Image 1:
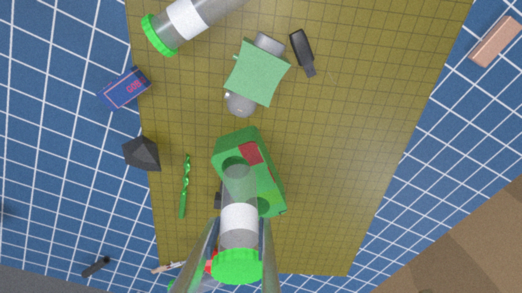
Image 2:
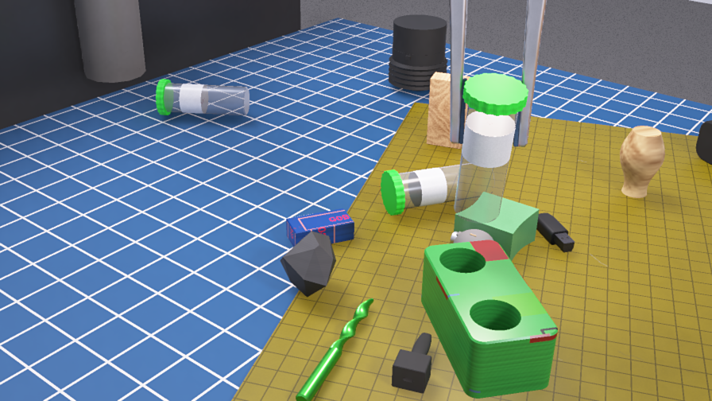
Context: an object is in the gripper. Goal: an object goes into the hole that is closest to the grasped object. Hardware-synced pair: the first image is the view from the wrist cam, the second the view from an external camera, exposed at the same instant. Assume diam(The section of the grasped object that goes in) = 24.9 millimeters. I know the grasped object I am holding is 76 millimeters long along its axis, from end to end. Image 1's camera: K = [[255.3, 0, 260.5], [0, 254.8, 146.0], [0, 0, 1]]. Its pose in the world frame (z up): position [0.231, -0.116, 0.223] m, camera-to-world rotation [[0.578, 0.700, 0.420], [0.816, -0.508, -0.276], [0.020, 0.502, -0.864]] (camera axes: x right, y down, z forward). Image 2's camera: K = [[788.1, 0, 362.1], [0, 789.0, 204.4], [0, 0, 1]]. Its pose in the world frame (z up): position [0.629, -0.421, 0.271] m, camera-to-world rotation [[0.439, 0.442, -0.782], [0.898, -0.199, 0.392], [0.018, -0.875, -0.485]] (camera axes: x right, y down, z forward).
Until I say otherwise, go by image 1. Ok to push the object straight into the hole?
Not yet. Tilt the object's rear end 4° left and 8° towards the camera, pivoting on its leading end. Move the object 3.6 mm left and 11.9 mm away from the camera. Then push it straight in.
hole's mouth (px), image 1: (235, 167)
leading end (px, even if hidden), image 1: (239, 174)
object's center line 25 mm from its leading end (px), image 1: (239, 199)
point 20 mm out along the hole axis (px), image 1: (234, 181)
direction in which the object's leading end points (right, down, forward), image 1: [-0.06, -0.63, 0.77]
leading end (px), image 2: (476, 210)
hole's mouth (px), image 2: (462, 260)
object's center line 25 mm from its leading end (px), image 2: (482, 173)
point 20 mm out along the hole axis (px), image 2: (465, 228)
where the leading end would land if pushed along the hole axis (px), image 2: (472, 250)
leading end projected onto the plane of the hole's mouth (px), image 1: (241, 157)

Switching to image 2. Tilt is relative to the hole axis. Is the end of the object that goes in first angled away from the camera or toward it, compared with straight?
away

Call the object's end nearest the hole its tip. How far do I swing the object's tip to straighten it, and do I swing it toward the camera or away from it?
9°, toward the camera
